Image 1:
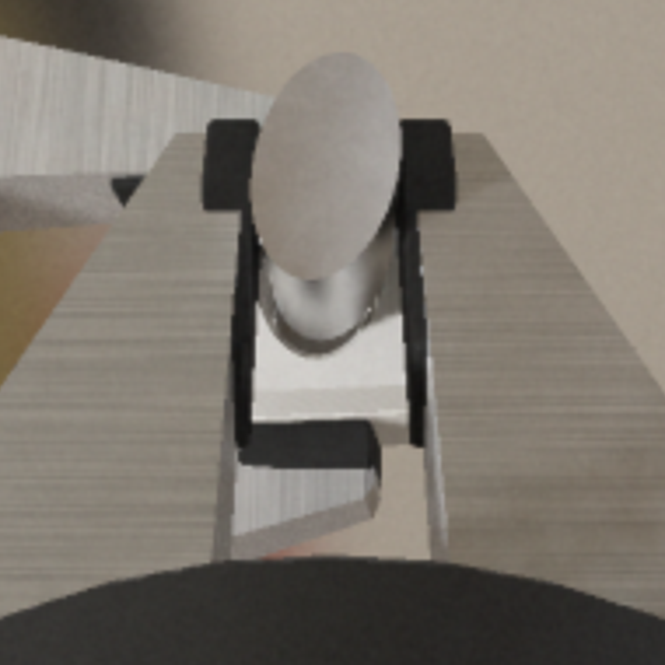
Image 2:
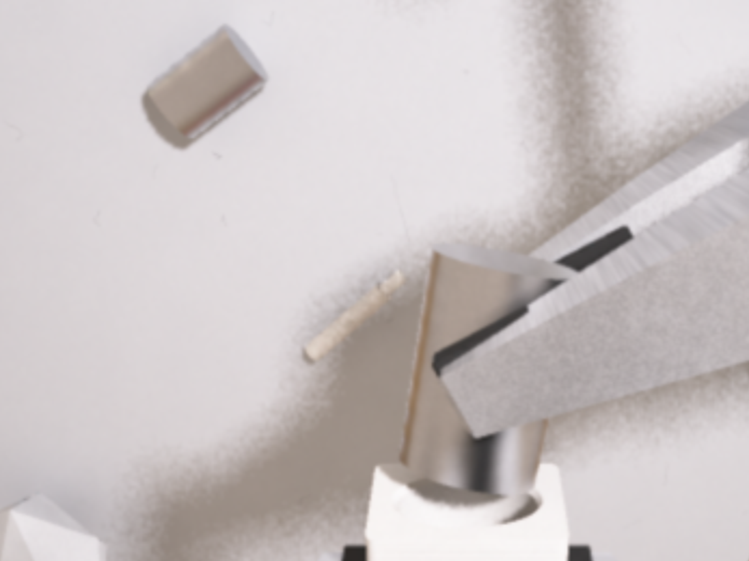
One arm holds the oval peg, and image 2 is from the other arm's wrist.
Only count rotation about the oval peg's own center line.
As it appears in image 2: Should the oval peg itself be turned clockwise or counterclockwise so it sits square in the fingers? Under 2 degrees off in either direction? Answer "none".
counterclockwise
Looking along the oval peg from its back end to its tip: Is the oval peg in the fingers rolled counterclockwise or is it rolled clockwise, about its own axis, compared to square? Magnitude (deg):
clockwise, 12 degrees
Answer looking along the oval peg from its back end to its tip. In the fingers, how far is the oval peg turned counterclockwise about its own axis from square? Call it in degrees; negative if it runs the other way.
-12
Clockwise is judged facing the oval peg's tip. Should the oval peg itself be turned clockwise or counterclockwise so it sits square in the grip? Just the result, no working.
clockwise
